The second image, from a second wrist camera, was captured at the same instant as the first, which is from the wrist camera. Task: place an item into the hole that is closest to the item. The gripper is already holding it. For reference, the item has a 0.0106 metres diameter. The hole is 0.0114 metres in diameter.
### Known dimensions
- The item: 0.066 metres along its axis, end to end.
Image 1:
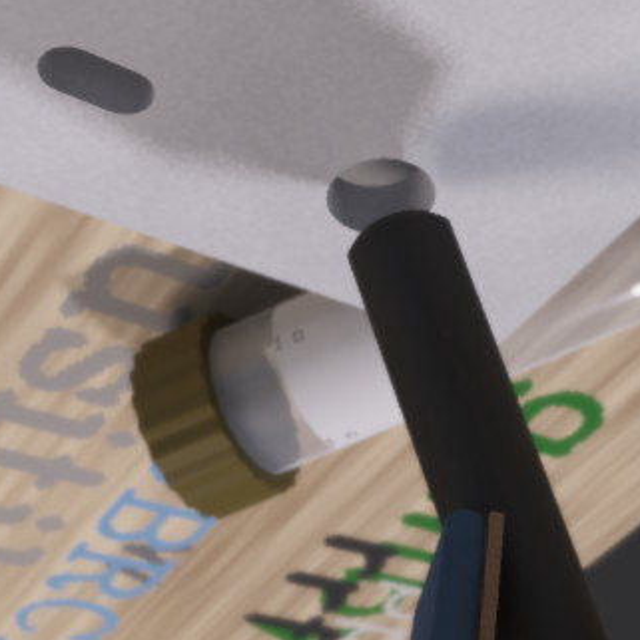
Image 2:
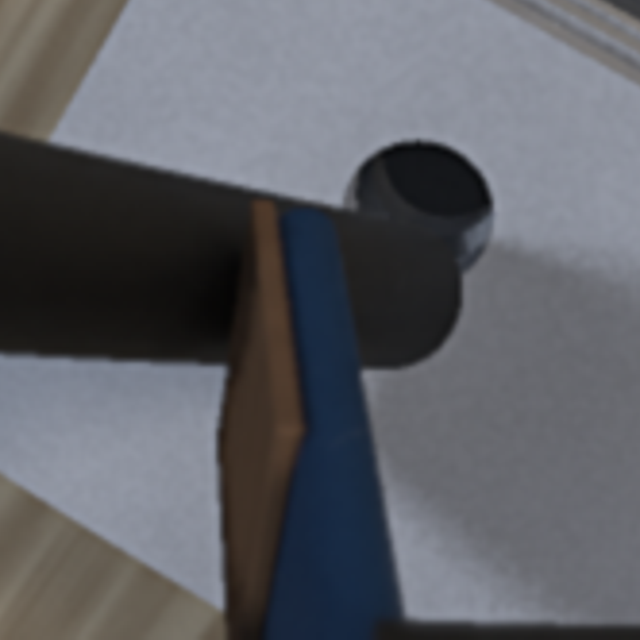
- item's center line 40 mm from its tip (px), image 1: x=538, y=620
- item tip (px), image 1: x=395, y=230
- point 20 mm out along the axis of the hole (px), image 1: x=398, y=347
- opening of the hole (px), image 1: x=381, y=197
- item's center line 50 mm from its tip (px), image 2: x=28, y=248
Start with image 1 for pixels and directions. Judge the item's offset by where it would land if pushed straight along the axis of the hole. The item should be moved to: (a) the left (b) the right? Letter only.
a
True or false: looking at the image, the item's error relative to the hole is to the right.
True
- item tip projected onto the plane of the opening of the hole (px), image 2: x=410, y=266
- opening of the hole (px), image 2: x=417, y=214
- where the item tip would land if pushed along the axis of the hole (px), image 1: x=388, y=170
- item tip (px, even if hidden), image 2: x=397, y=295
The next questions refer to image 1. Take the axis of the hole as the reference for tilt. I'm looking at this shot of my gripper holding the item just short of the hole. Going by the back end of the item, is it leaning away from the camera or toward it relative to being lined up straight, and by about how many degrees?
Away from the camera, 18°
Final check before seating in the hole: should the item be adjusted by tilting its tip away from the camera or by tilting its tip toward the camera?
It should be adjusted by tilting its tip 18° away from the camera.
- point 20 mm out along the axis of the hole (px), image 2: x=384, y=281
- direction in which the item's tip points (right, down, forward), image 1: [-0.36, -0.88, 0.32]
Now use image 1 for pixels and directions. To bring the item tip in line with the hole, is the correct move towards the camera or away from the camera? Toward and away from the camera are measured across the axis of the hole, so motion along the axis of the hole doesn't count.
away
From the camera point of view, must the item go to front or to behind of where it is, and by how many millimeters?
To behind, 3.9 mm
